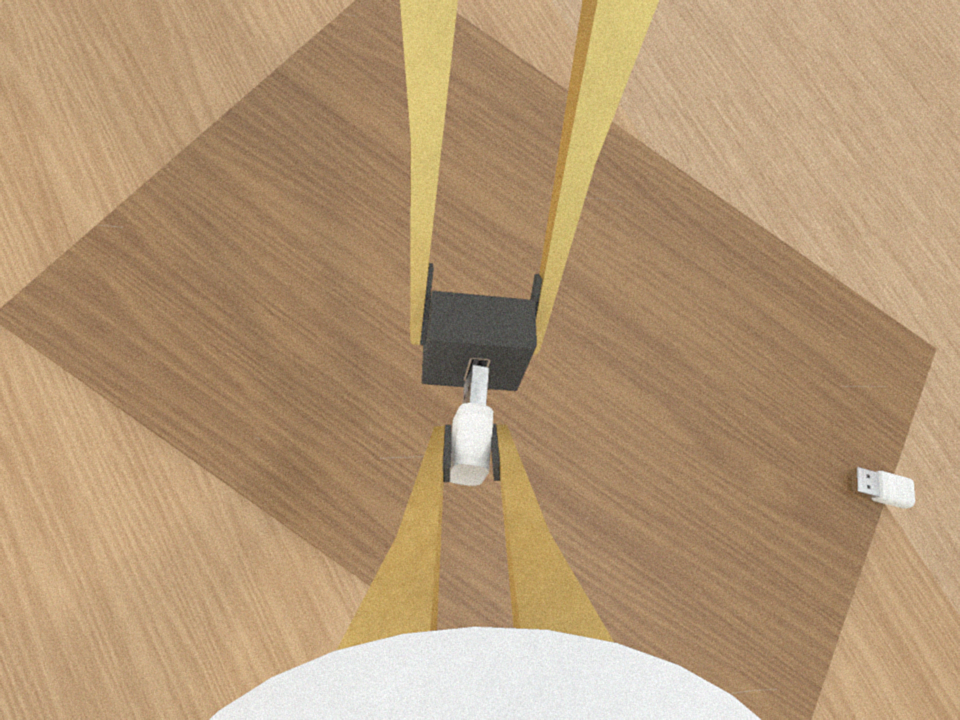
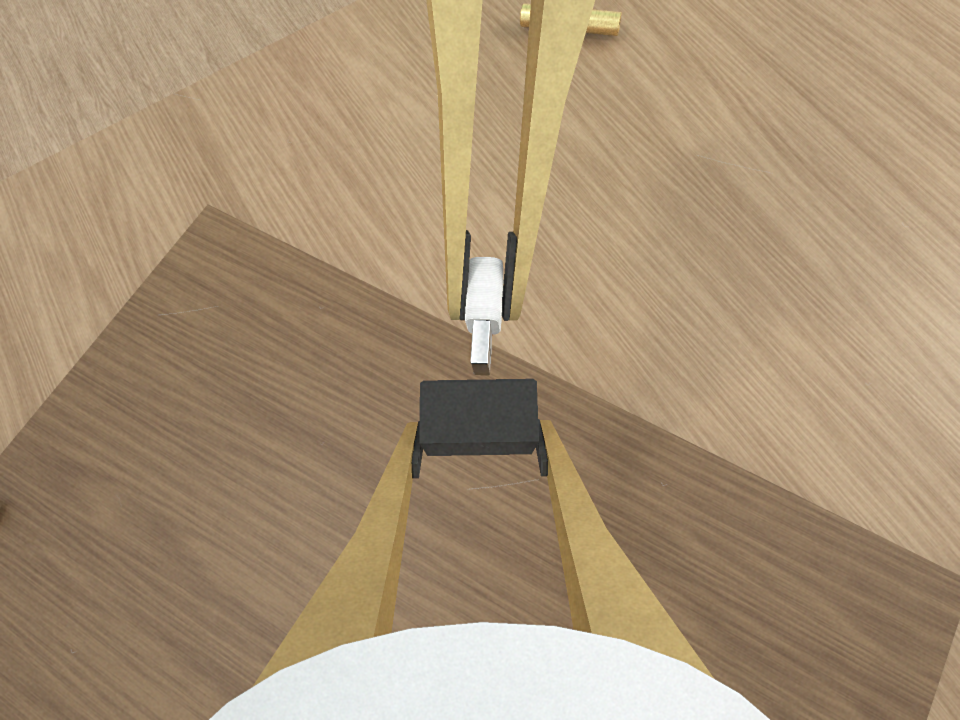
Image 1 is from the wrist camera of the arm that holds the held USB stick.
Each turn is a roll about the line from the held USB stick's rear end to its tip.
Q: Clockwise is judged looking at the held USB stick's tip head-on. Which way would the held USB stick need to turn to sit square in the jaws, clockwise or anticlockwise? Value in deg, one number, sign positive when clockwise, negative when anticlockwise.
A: 12.8
